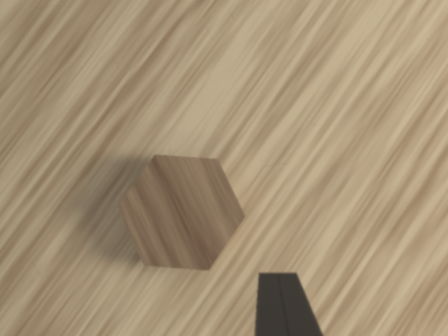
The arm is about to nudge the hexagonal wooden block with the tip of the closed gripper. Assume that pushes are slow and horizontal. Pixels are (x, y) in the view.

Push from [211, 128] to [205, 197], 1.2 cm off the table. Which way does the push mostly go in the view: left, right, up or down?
down

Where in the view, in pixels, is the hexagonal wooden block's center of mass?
[183, 211]

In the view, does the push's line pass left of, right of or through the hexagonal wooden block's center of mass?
Right of it

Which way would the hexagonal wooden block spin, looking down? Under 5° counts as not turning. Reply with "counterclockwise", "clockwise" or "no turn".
clockwise
